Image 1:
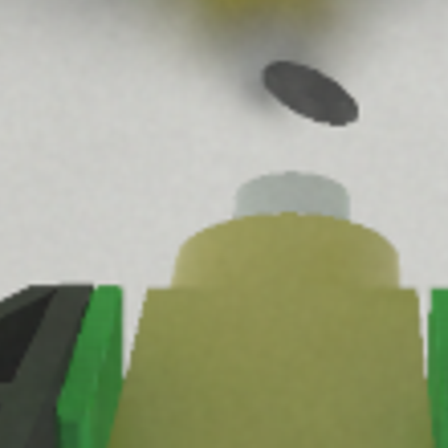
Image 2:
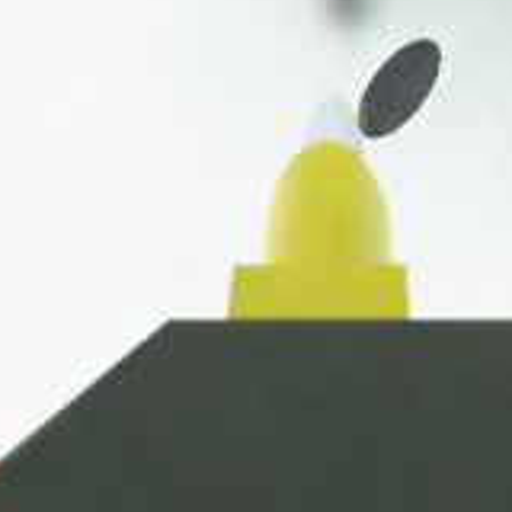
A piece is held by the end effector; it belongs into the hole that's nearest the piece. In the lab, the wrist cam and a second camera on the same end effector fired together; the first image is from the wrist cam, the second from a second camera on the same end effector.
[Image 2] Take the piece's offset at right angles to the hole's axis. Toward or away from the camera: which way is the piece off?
Toward the camera
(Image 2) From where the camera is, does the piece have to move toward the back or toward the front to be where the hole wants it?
back
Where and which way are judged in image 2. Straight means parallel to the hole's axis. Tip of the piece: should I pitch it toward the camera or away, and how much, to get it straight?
Toward, 4°
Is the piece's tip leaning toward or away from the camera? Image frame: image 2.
It's leaning away from the camera.
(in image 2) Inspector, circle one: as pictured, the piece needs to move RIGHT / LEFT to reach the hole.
Right
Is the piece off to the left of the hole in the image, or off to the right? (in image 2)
It's off to the left.
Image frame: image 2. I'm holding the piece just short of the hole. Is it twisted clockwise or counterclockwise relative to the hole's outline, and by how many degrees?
Counterclockwise, 30 degrees.
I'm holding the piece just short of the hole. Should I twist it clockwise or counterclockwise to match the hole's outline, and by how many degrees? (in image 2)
Clockwise, 30 degrees.
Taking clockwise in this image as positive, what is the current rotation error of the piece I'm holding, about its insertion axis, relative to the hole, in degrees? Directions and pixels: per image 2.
-30°
